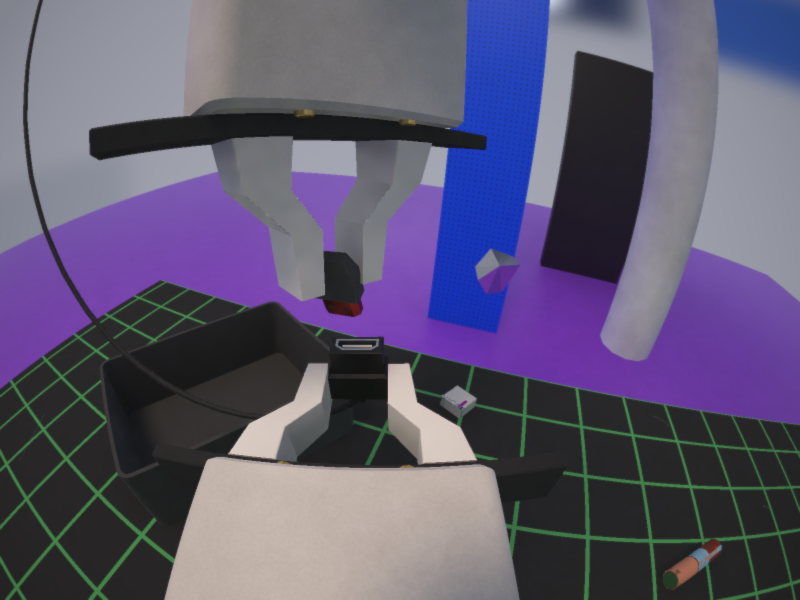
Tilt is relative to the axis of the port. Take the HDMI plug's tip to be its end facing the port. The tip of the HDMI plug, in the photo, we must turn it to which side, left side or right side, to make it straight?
left
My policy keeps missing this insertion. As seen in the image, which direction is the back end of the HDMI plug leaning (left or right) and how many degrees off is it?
Left, 8 degrees
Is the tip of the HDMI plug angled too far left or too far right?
Too far right
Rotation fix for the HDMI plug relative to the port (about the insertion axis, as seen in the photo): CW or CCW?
CCW
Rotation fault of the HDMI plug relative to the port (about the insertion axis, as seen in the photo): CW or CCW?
CW
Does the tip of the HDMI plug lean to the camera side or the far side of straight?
It leans to the far side, by 17°.
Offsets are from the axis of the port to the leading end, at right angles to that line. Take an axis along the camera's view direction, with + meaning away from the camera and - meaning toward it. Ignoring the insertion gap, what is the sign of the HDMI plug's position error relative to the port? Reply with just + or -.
+
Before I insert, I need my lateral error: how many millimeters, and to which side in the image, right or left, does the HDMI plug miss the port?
3.8 mm, left
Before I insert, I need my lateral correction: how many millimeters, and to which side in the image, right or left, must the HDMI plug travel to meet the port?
3.8 mm, right
